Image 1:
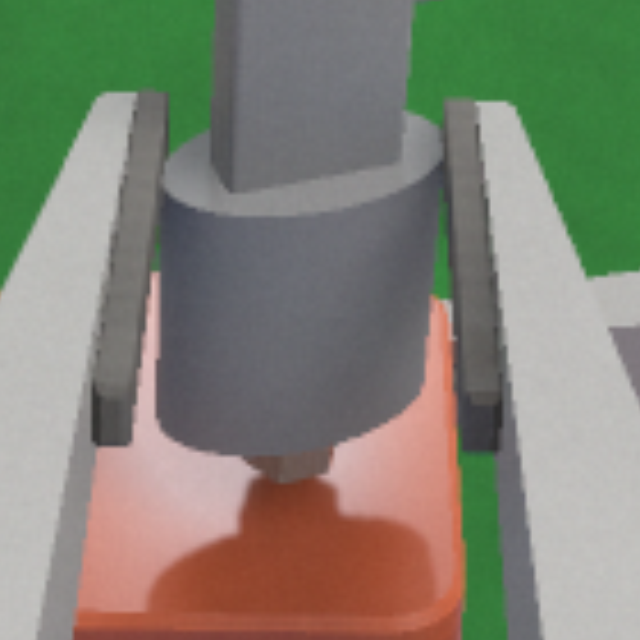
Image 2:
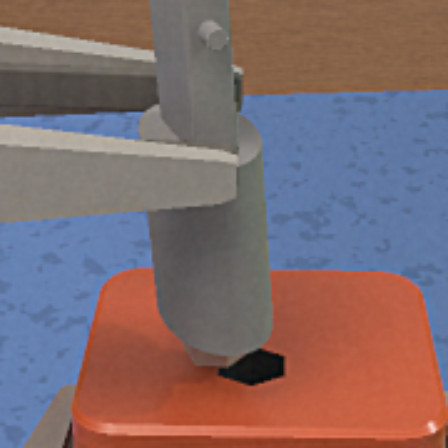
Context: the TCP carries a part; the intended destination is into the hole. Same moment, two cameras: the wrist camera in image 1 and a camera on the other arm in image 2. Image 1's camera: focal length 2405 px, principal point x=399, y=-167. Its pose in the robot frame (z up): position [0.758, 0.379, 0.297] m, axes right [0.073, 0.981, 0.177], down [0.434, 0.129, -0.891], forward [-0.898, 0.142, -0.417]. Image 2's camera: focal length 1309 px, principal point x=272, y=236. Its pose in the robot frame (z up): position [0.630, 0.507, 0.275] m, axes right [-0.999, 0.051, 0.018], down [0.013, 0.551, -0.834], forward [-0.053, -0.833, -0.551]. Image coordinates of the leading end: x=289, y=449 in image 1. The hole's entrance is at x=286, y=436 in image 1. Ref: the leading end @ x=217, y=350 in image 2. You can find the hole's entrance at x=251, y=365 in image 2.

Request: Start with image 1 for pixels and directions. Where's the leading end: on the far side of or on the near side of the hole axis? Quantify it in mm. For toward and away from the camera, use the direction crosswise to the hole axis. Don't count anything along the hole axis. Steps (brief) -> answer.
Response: Image 1: leading end at x=289, y=449, hole at x=286, y=436
Image 2: leading end at x=217, y=350, hole at x=251, y=365
Let g be the gap along the axis, d the offset away from image 1's camera, and s the offset to the right in image 1
s ≈ 0.2 mm
In image 1 it looks -0.8 mm out along the axis: 0.77 g + 0.63 d = -0.8
In image 2 it looks -3.6 mm across the axis (right is positive): 1.0 d = -3.6
Solving: g = 1.9 mm, d = -3.6 mm
Answer: 3.6 mm to the near side
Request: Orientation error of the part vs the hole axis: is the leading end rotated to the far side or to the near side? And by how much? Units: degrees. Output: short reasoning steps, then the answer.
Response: If it were straight, the part would be seen about 50° from end-on
It's seen about 46° from end-on
Its tail end leans 50 - 46 = 4° to the near side, so its leading end points to the far side
Answer: 4° to the far side
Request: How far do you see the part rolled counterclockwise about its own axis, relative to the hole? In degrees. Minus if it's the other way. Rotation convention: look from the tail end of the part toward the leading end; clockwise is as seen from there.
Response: 21
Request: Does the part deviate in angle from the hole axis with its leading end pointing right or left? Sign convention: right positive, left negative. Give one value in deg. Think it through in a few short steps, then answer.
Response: Leading end at x=289, y=449
30 mm back along its center line: x=309, y=85
If it were straight, that would be at x=299, y=66
The difference has a component of 10.9 px right
At about 16.03 px/mm, that's 10.9 / 16.03 = 0.7 mm
Its tail end leans asin(0.7 / 30) = 1° that way, so its leading end points left
Answer: -1
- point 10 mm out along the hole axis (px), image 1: x=289, y=318
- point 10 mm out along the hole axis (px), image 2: x=252, y=280
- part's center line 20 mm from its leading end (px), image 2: x=202, y=175
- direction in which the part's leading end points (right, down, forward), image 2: [0.05, 0.89, 0.45]
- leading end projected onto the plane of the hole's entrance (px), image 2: x=217, y=366
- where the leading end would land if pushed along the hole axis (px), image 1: x=288, y=470
